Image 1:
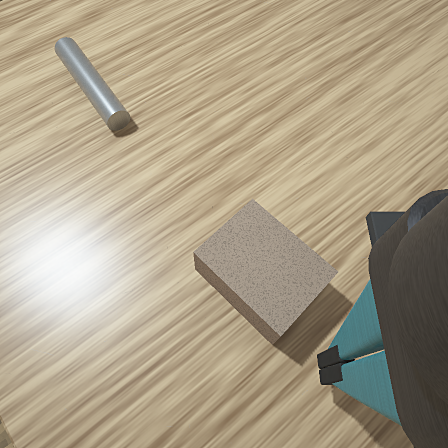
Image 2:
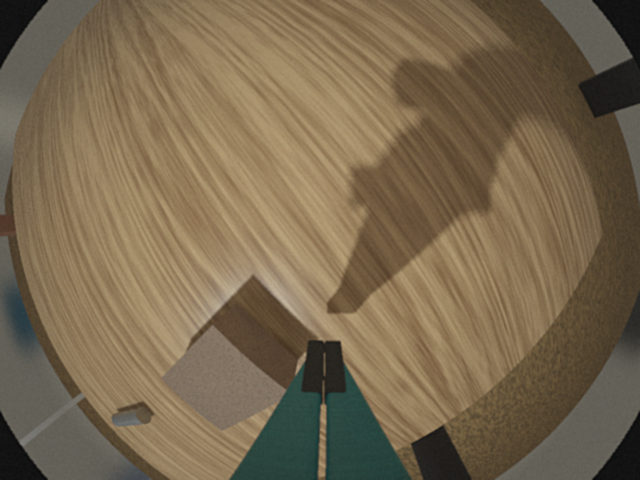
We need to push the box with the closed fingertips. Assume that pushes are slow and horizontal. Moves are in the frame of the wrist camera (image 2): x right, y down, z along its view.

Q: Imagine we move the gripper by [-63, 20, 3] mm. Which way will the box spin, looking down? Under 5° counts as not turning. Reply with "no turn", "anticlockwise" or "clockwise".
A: anticlockwise
